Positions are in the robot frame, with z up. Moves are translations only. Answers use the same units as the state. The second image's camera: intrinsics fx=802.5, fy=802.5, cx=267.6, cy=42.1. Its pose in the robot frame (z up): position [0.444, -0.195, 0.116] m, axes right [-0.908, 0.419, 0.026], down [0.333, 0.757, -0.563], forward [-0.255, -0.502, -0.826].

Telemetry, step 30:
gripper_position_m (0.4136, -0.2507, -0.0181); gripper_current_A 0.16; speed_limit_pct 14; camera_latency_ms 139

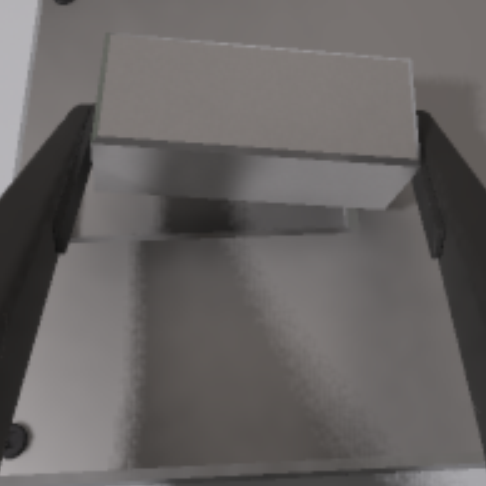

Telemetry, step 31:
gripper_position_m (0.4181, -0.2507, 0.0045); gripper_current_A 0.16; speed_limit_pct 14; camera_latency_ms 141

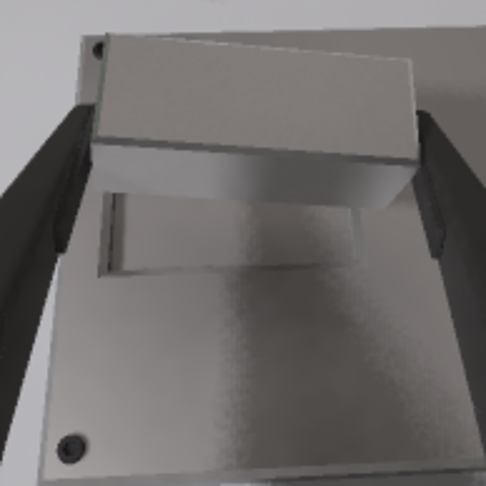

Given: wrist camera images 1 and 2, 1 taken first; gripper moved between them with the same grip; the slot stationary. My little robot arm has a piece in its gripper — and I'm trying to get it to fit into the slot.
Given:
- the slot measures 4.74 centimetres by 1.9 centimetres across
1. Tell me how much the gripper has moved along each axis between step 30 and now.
(0.0045, 0.0000, 0.0226)

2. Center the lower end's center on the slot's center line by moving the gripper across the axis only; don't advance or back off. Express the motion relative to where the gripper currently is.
(0.0015, -0.0022, 0.0000)
